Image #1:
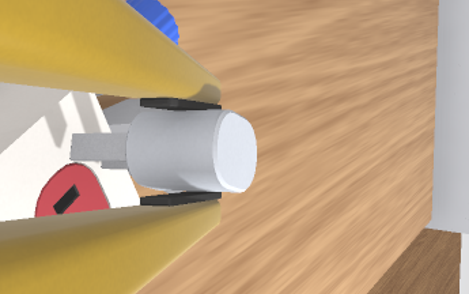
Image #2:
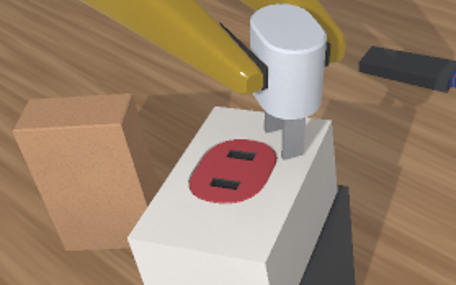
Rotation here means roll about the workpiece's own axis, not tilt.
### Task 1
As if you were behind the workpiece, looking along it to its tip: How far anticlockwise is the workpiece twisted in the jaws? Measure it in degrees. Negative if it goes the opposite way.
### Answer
-10
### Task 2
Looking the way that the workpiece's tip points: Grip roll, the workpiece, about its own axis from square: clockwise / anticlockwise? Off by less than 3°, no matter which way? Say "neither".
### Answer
clockwise
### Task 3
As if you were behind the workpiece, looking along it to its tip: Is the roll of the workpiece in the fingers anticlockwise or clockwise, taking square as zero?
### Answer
clockwise
